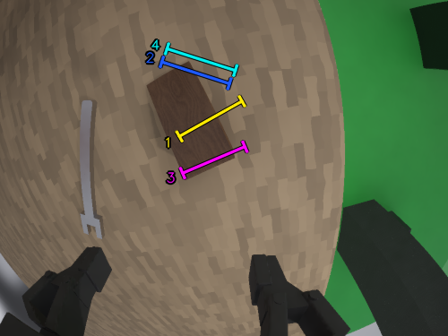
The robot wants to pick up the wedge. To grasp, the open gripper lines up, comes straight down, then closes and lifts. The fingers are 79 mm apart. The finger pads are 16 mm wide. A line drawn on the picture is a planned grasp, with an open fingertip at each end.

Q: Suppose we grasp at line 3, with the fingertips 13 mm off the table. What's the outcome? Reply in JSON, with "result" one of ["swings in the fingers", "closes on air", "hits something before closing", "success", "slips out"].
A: {"result": "success"}
